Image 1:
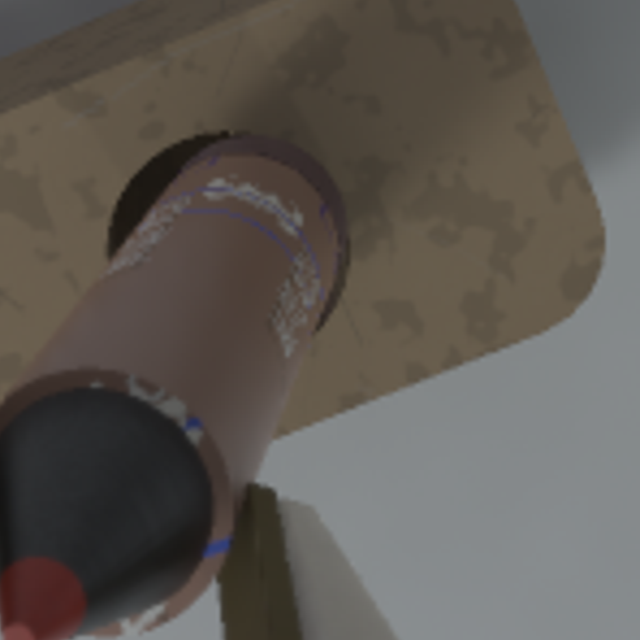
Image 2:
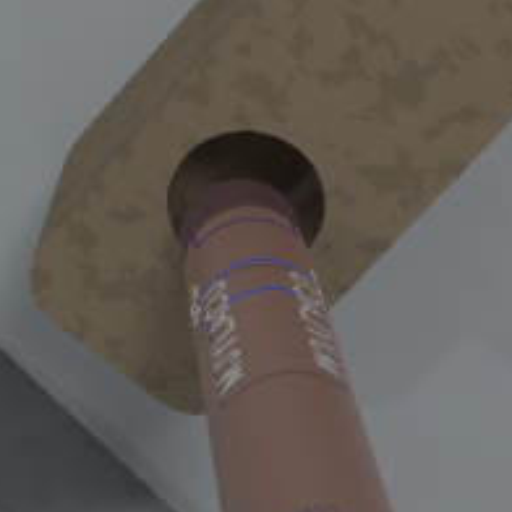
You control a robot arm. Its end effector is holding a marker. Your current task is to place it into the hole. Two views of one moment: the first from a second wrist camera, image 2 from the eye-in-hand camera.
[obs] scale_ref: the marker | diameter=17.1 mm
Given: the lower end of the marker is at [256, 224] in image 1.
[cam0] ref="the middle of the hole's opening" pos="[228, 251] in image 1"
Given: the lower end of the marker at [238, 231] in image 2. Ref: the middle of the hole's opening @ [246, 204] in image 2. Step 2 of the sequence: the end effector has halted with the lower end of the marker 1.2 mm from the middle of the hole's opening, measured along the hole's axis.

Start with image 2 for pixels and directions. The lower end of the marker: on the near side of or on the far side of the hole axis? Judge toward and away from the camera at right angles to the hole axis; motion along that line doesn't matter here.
far side

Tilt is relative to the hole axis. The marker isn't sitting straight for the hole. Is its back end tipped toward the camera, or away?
Toward

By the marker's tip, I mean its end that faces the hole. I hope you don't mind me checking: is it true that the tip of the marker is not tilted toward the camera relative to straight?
Yes

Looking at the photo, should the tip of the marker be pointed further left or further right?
It should be pointed further right.

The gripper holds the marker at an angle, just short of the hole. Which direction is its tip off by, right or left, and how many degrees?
Left, 7.7 degrees
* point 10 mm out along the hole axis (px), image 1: [228, 280]
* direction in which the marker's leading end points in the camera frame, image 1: [0.18, -0.14, 0.97]
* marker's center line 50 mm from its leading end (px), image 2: [285, 429]
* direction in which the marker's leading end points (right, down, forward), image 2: [-0.10, -0.22, 0.97]
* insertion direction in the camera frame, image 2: [0.04, -0.26, 0.97]
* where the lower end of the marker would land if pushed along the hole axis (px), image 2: [239, 227]
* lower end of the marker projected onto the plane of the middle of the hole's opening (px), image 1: [256, 221]

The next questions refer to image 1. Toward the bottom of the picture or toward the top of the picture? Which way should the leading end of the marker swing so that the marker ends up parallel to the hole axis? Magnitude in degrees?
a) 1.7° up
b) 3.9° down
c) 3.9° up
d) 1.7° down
a

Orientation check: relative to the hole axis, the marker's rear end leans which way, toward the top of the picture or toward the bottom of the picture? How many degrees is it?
up, 1.7°

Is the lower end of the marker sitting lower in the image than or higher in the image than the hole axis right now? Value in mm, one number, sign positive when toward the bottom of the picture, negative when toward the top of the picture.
-3

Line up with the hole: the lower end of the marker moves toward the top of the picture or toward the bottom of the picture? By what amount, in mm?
down, 3 mm
